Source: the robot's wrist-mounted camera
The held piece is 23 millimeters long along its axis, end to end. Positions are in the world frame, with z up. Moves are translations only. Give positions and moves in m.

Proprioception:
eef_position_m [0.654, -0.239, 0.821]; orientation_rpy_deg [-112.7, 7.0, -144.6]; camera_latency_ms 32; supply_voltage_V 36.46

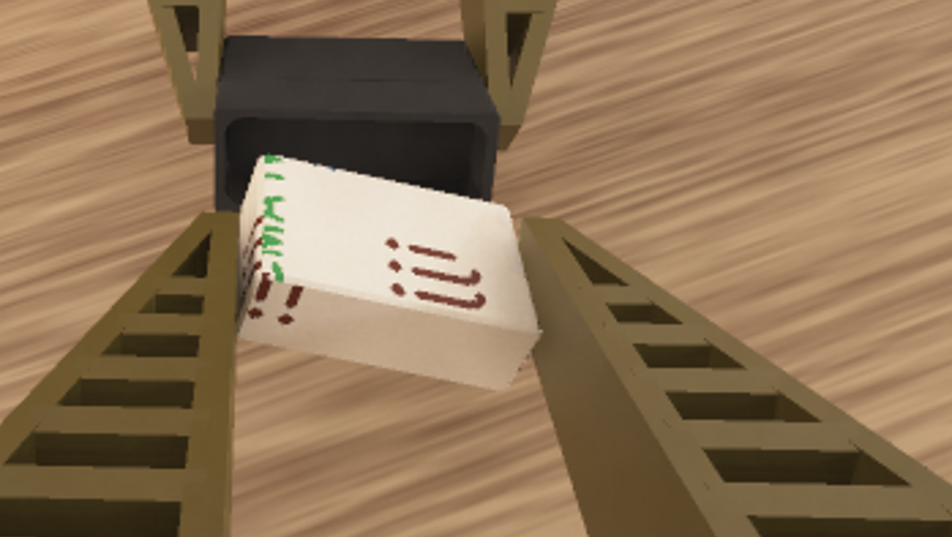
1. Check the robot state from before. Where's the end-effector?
[0.654, -0.239, 0.821]
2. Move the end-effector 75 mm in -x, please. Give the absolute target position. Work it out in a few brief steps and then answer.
Now at [0.654, -0.239, 0.821]
Move by [-0.075, 0.000, 0.000]
x: 0.654 - 0.075 = 0.579
y: -0.239 + 0.000 = -0.239
z: 0.821 + 0.000 = 0.821
Answer: [0.579, -0.239, 0.821]
